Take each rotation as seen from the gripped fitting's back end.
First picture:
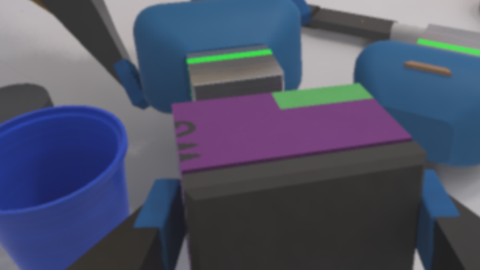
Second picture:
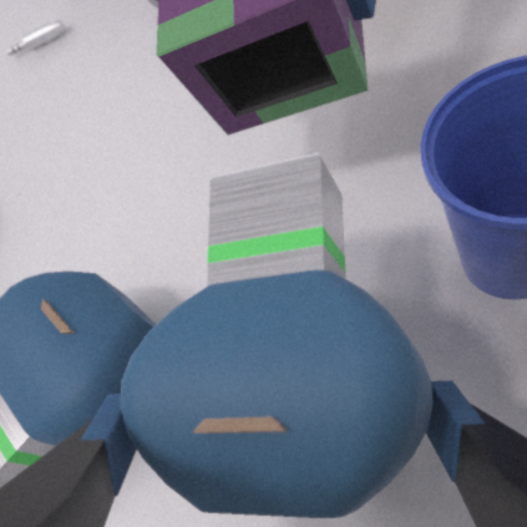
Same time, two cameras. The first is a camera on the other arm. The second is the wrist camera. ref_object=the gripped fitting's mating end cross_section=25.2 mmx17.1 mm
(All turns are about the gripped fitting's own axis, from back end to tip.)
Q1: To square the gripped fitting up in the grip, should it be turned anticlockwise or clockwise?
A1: Clockwise

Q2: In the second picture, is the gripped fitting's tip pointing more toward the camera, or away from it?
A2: Away
